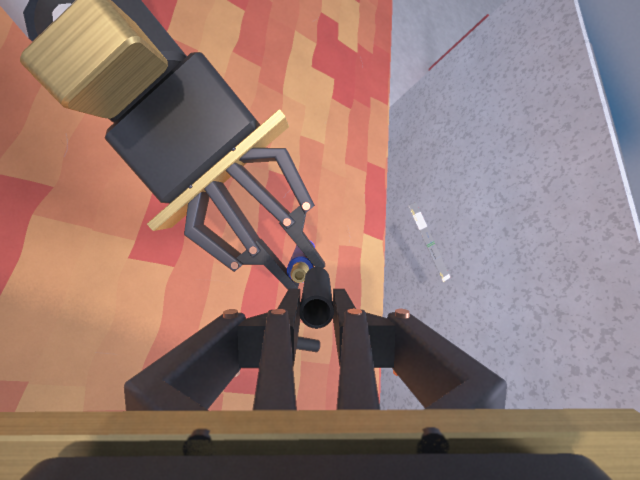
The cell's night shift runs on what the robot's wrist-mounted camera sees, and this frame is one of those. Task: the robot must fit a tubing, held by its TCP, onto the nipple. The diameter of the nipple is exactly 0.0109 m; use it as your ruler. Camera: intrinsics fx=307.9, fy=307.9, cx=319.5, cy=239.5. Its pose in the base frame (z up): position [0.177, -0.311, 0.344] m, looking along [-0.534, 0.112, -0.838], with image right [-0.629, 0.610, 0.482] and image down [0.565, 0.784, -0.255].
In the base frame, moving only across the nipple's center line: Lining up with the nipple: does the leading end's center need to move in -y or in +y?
-y
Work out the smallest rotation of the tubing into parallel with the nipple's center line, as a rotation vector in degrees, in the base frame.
[0, -1, 0]
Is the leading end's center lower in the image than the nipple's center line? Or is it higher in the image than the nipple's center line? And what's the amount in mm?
Lower, 0.4 mm
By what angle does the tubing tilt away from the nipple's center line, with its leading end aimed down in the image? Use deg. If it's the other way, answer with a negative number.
-0.7
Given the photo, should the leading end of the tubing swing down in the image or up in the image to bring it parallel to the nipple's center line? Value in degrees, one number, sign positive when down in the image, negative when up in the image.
0.7
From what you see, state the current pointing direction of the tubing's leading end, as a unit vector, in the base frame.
[-0.61, -0.01, -0.79]
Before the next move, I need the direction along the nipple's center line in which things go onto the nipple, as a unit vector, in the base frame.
[-0.60, 0.00, -0.80]
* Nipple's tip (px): (299, 275)
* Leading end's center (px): (317, 278)
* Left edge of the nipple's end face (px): (291, 275)
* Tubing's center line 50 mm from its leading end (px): (316, 311)
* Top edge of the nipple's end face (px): (299, 268)
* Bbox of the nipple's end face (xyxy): [291, 268, 306, 282]
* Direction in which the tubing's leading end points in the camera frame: [0.00, -0.15, 0.99]
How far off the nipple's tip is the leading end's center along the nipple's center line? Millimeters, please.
Unclear when looking along the axis: roughly 0 to 14 mm. A side view would settle it.
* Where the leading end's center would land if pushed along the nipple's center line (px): (317, 276)
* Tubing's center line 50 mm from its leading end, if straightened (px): (317, 310)
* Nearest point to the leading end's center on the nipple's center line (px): (298, 278)
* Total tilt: 0.8°
